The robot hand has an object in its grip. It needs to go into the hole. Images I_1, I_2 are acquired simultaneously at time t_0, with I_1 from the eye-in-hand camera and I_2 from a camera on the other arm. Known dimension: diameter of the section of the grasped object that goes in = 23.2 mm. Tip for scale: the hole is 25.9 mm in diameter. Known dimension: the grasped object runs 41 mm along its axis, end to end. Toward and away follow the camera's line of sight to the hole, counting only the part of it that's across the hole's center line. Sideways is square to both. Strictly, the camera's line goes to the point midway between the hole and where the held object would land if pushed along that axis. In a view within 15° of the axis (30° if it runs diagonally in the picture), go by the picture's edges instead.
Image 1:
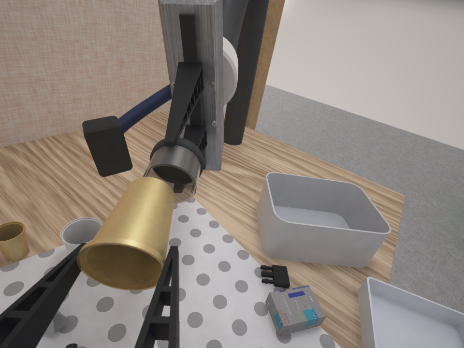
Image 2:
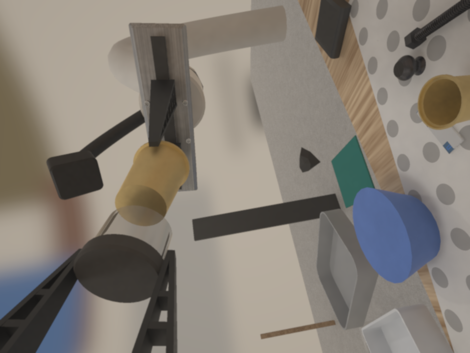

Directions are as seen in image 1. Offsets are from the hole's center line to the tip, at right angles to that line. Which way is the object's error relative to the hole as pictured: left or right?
Left
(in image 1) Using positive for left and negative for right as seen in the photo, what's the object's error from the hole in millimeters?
+7 mm
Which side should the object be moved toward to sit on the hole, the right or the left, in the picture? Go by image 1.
right
